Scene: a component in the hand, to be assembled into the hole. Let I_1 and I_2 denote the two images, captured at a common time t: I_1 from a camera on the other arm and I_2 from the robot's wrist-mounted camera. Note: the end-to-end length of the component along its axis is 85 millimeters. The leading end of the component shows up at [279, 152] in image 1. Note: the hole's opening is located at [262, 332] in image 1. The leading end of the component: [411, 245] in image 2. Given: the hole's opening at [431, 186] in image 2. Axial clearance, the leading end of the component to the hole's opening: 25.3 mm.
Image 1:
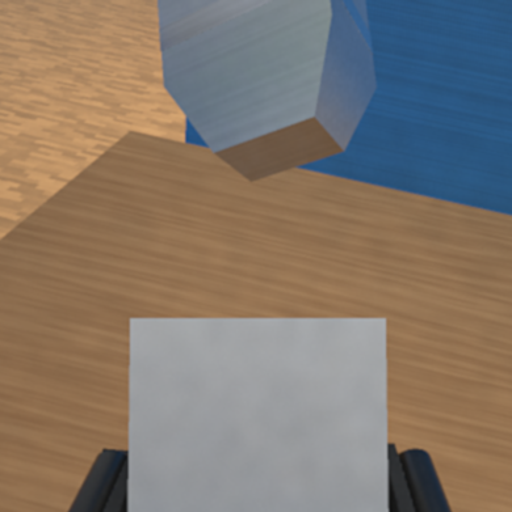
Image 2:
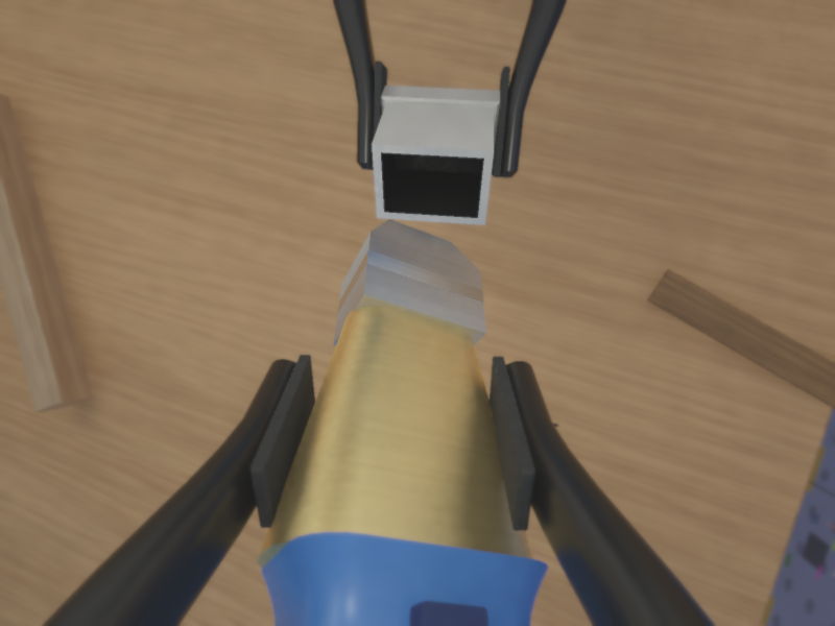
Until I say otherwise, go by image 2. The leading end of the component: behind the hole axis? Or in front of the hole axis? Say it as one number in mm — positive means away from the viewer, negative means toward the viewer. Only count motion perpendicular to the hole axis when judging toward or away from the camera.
0
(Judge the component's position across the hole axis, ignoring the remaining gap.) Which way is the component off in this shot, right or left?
It's off to the left.
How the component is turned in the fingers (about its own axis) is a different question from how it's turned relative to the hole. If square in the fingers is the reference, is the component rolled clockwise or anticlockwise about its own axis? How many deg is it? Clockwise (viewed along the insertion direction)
26 deg clockwise
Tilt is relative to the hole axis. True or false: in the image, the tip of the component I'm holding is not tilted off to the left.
False
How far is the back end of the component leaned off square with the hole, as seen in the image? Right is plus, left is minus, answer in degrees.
6°
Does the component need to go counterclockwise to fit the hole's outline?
Yes
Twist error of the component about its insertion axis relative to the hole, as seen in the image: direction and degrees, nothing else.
clockwise 26°
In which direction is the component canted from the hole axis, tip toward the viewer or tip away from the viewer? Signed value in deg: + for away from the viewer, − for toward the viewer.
-4
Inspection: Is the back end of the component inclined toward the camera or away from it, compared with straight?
The back end is inclined 4° away from the camera.
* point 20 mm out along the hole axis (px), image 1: [262, 189]
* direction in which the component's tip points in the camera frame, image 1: [0.10, 0.98, -0.15]
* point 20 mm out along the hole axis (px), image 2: [423, 232]
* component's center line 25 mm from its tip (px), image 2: [408, 333]
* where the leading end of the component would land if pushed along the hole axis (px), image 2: [422, 186]
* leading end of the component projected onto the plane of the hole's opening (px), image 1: [280, 332]
